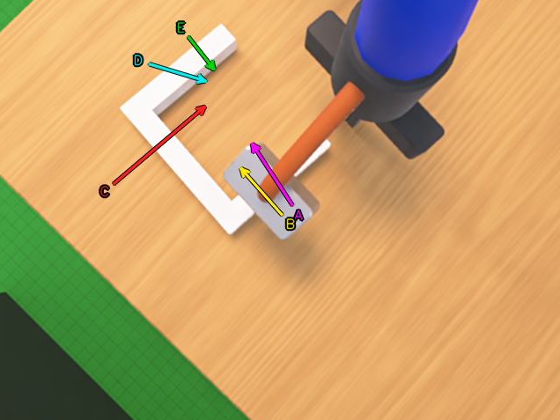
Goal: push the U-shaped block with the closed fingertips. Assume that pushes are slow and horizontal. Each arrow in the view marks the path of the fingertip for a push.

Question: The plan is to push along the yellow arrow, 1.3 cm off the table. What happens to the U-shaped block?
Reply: It slides along with almost no turn.
